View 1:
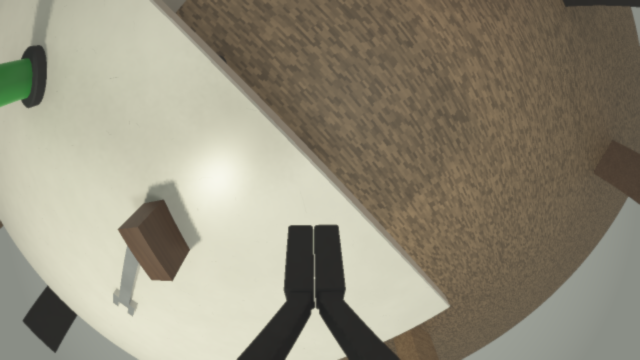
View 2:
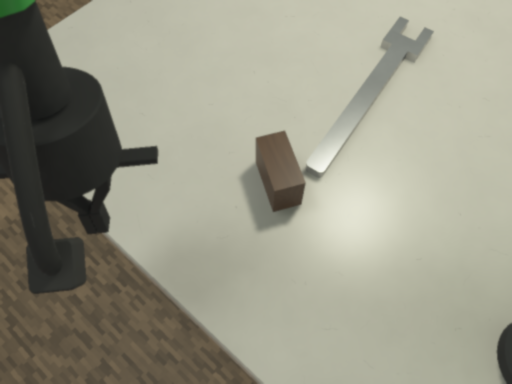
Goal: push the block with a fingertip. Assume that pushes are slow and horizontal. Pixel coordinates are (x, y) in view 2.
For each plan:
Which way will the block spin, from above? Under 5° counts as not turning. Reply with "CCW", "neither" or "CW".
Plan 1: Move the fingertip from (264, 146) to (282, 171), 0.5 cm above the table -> CW
